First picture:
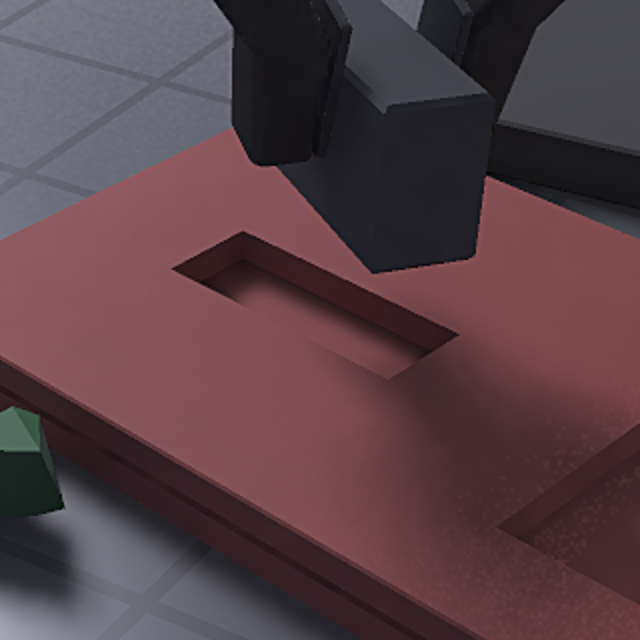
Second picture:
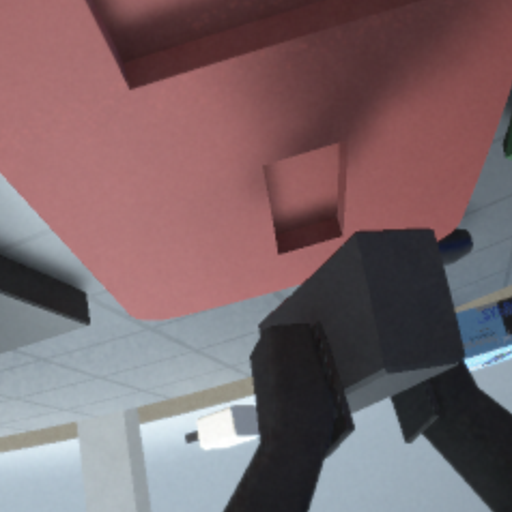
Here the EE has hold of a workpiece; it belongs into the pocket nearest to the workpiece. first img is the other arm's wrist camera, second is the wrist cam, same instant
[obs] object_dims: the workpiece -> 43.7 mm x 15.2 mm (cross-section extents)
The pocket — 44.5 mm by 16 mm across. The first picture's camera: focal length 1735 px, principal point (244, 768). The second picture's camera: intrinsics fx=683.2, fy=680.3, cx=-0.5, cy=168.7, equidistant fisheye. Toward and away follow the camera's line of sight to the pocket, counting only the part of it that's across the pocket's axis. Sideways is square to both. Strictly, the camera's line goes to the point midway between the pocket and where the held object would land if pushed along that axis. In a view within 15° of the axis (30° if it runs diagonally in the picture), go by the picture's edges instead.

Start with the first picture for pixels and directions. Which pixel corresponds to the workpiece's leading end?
(356, 199)
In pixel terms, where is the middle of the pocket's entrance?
(311, 300)
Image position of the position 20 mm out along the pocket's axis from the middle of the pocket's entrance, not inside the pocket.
(313, 176)
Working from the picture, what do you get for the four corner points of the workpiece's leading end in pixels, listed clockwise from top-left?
(257, 144), (342, 133), (466, 259), (372, 274)
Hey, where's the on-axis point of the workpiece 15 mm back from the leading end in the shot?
(365, 92)
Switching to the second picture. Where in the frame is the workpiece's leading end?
(336, 280)
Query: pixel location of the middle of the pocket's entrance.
(309, 205)
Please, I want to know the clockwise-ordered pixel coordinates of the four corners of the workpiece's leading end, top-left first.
(262, 320), (356, 230), (426, 227), (321, 315)
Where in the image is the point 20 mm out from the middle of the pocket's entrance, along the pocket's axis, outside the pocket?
(336, 296)
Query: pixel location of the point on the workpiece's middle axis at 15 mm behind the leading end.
(351, 360)
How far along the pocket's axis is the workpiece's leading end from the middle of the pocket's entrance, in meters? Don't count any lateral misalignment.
0.019 m
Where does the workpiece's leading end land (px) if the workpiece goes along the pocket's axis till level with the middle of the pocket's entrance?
(307, 188)
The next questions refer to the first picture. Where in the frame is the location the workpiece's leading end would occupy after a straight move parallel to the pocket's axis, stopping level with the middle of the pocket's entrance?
(352, 320)
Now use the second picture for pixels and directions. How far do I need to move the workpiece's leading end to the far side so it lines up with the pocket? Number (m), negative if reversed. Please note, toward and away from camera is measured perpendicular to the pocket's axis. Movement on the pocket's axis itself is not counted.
0.008
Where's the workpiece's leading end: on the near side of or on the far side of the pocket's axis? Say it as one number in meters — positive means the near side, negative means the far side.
0.008
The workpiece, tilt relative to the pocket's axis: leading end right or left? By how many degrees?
4 degrees right
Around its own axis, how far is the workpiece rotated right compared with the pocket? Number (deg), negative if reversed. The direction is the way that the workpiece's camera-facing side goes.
25
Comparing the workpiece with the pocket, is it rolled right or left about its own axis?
Right
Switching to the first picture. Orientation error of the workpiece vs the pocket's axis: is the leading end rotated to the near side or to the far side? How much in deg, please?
3 degrees to the near side
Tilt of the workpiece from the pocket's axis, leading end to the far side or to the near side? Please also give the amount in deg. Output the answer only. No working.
3 degrees to the near side
